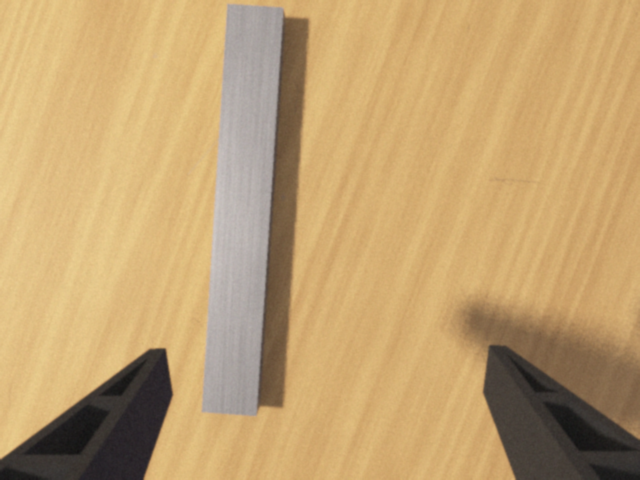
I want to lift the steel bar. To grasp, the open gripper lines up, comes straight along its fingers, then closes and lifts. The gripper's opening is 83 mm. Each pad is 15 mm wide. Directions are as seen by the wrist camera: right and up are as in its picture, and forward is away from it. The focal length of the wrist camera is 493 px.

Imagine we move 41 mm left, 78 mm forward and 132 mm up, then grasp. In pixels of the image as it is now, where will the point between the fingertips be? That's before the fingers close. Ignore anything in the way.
[227, 8]

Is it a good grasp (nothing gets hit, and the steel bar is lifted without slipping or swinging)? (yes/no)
no

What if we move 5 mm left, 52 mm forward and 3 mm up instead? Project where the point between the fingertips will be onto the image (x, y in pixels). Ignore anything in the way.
[312, 325]

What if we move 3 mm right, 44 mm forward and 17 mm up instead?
[334, 288]

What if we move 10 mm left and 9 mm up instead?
[289, 337]

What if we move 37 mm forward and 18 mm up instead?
[325, 288]

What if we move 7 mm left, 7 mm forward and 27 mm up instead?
[302, 267]

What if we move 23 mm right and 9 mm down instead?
[416, 403]

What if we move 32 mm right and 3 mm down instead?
[450, 382]

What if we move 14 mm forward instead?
[326, 358]
